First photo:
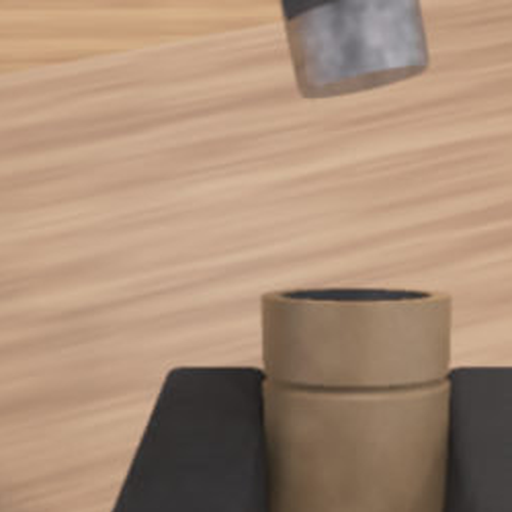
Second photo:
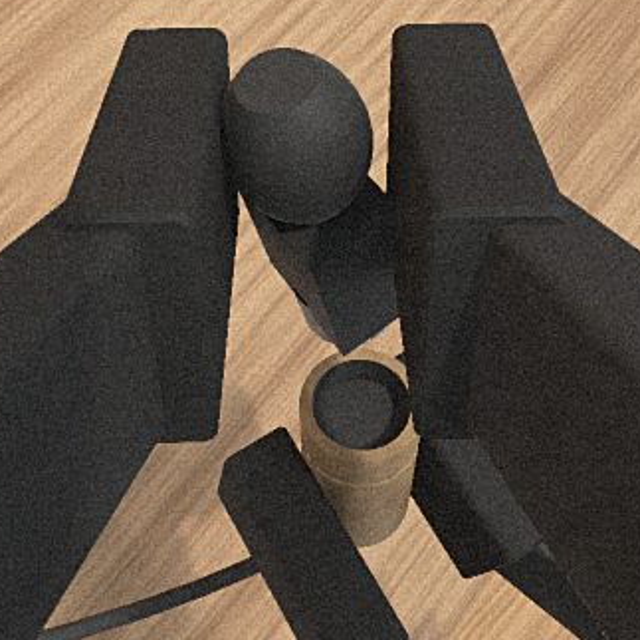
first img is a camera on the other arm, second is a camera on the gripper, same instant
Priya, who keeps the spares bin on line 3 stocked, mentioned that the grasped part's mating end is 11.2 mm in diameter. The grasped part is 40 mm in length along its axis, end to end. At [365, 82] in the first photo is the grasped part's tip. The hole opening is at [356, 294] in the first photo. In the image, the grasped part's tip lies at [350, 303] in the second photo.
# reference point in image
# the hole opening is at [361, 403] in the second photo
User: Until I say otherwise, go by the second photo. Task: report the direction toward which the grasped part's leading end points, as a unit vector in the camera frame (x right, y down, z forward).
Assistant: [0.19, 0.58, 0.79]

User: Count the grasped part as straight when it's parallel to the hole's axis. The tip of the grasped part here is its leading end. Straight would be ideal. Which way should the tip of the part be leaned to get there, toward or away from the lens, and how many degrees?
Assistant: Toward the lens, 7°

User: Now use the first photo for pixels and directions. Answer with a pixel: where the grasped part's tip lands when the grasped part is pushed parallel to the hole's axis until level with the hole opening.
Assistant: [364, 290]

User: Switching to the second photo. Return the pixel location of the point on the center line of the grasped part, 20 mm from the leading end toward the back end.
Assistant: [319, 211]

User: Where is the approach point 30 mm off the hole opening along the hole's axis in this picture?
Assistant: [369, 264]

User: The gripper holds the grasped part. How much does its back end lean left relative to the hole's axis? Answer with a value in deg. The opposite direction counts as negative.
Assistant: +10

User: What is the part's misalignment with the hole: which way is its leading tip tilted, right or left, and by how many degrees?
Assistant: Right, 10 degrees

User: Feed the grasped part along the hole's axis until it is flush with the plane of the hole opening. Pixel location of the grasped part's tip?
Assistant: [347, 376]

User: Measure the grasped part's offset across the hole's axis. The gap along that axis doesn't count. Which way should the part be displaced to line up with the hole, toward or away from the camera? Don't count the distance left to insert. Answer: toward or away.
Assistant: toward

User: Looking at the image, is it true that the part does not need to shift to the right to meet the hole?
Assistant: No

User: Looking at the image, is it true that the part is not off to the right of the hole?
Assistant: Yes

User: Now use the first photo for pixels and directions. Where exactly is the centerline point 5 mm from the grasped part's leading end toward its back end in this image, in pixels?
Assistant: [352, 18]
